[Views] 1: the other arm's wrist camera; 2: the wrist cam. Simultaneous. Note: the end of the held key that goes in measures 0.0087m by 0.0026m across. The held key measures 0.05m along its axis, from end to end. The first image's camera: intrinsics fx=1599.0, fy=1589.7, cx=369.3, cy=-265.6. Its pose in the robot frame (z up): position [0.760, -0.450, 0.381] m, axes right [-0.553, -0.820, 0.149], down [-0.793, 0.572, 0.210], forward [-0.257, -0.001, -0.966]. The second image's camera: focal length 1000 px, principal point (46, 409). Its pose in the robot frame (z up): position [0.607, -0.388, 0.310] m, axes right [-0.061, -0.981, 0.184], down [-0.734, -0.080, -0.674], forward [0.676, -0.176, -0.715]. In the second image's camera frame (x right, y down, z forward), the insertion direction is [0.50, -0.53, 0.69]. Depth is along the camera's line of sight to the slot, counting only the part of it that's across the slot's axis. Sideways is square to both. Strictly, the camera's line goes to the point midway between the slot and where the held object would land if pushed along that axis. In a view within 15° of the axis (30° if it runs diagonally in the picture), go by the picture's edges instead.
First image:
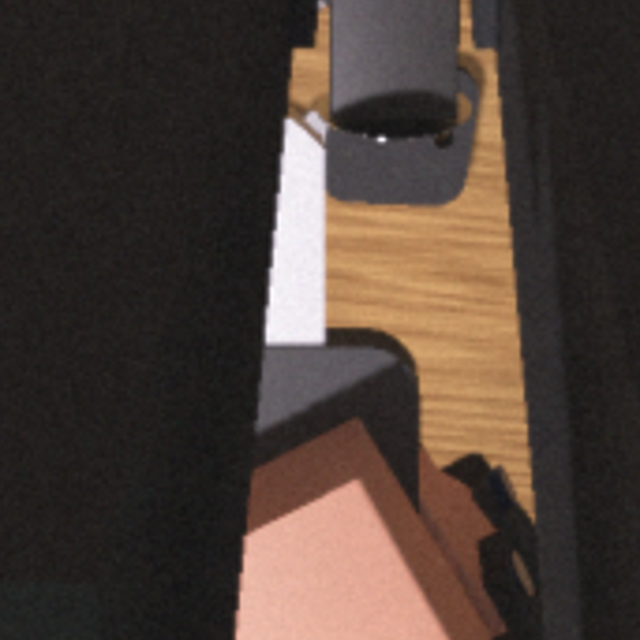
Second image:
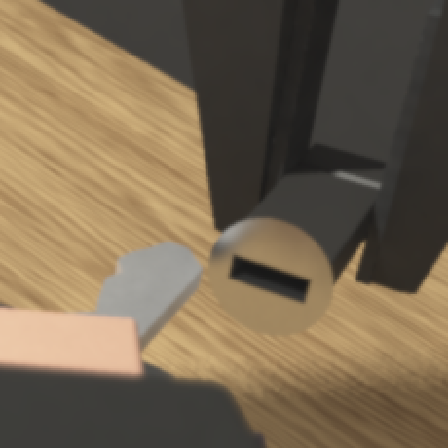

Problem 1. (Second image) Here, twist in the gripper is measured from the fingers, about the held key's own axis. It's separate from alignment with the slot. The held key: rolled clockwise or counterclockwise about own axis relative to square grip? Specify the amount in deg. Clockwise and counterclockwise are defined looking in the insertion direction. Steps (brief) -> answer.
Across its tip, its midline runs from (166, 250) to (186, 258)
Square in the fingers, that would run from (166, 250) to (186, 258)
So it's rolled about 0°
Answer: 0 degrees
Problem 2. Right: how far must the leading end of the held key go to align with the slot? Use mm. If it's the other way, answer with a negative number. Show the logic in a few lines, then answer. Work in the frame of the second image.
Tip at (176, 254), slot at (268, 278)
Gap along the axis ≈ 0.9 mm
Pushed straight in, it lands at (179, 251)
Its miss has a component of 85.1 px left
Scale that way ≈ 8.71 px/mm
Offset = 85.1 / 8.71 = 9.8 mm
Answer: +9.8
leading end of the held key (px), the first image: (277, 113)
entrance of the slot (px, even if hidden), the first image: (393, 106)
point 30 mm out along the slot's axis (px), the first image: (391, 397)
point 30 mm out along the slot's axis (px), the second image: (156, 420)
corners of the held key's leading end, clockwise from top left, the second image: (168, 240), (188, 248), (184, 267), (164, 260)
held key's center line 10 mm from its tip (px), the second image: (139, 292)
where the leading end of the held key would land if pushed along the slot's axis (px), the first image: (277, 104)
